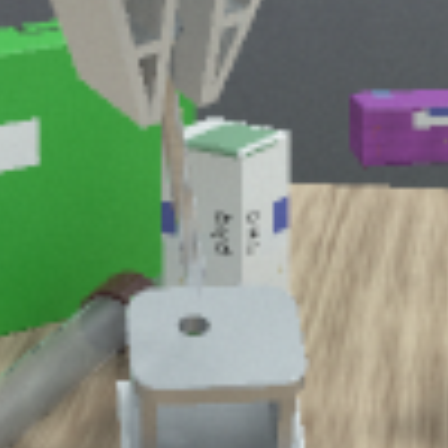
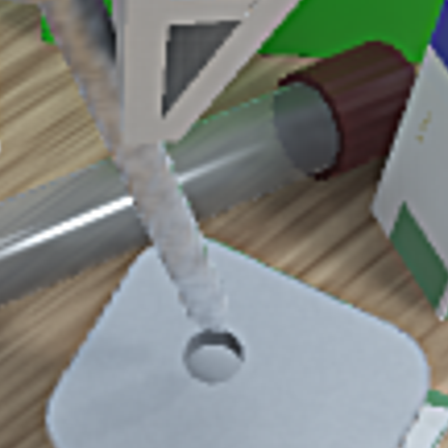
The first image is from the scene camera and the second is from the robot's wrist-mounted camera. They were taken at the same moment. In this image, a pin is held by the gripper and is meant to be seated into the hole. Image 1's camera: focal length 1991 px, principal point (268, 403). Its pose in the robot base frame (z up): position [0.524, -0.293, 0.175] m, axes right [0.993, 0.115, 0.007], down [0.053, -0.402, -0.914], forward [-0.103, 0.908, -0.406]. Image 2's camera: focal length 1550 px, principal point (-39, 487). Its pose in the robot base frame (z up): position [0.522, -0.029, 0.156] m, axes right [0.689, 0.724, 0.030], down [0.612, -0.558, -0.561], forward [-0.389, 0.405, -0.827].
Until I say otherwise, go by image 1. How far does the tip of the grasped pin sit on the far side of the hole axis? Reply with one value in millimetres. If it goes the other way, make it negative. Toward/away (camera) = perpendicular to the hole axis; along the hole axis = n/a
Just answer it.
0.1
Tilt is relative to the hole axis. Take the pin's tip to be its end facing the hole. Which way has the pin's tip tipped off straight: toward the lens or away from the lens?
Away from the lens, by 5.4°.
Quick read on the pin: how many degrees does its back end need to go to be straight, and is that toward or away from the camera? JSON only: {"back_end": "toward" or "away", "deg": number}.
{"back_end": "away", "deg": 5.4}
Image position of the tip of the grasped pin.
(198, 296)
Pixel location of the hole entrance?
(193, 325)
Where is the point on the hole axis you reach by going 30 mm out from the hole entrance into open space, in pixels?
(196, 204)
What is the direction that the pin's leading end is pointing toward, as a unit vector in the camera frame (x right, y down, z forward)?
[0.08, 0.65, 0.76]
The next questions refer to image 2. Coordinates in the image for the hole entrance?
(213, 356)
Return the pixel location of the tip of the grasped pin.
(218, 330)
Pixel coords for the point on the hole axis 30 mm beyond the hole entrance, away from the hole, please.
(209, 227)
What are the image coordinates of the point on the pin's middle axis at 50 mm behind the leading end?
(98, 64)
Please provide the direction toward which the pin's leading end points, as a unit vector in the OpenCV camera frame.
[0.32, 0.28, 0.91]
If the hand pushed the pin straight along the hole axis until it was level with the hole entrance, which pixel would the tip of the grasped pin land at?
(219, 359)
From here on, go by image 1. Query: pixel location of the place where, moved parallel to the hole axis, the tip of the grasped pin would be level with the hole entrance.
(197, 325)
